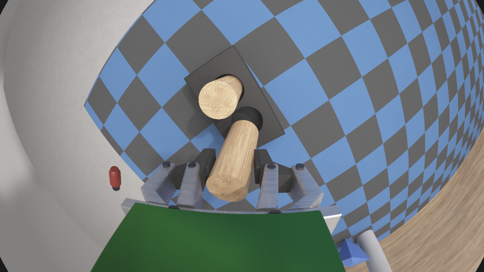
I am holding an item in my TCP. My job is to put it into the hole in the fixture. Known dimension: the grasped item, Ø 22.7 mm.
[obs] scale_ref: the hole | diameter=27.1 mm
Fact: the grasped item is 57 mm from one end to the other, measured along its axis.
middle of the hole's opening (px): (247, 121)
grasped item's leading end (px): (244, 132)
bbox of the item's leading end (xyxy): [230, 120, 258, 144]
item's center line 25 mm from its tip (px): (238, 152)
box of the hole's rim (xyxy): [231, 106, 263, 136]
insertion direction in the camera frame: [0.06, -0.40, 0.92]
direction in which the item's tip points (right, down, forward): [0.17, -0.54, 0.83]
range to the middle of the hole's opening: 14.2 cm
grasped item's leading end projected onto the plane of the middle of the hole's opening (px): (244, 127)
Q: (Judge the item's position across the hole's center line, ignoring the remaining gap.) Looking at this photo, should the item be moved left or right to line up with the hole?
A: It should be moved right.
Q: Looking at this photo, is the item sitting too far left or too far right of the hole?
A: It's sitting too far left.
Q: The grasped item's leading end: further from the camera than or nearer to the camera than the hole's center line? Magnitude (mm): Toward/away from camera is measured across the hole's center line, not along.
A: 5.4 mm further
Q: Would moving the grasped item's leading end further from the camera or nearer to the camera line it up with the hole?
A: nearer
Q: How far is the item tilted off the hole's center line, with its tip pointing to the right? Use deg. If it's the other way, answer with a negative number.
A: 6
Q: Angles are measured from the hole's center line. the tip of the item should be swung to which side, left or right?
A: left
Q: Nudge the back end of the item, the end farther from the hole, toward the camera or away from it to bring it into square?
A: Toward the camera
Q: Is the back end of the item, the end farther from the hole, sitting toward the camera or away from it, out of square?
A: Away from it
